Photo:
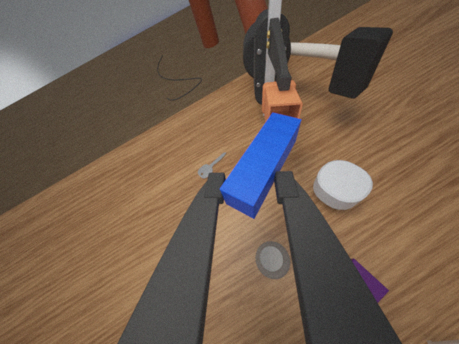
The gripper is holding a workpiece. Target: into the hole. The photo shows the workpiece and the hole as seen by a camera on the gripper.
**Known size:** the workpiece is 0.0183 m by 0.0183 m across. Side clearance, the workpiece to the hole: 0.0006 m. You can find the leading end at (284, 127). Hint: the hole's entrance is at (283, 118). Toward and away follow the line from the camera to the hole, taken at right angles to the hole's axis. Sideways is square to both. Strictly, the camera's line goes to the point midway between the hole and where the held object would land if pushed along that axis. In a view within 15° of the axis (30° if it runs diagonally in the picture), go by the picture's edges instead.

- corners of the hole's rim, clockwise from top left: (270, 106), (300, 104), (294, 129), (268, 130)
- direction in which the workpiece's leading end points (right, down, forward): [0.52, -0.75, 0.41]
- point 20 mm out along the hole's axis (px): (288, 135)
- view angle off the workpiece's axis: 43°
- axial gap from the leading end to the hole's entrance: 12.5 mm
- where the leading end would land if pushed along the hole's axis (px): (282, 116)
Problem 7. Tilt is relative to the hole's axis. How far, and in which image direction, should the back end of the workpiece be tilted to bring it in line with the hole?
30° to the right
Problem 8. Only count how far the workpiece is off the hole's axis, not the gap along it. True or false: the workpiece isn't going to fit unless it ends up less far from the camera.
False
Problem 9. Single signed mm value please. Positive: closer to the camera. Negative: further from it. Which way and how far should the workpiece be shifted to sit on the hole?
-1.6
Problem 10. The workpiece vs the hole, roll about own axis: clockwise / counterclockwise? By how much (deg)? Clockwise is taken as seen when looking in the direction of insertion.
0°
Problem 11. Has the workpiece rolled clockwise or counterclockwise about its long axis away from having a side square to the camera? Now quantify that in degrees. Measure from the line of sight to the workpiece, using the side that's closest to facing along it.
counterclockwise, 17°
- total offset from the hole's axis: 1.7 mm
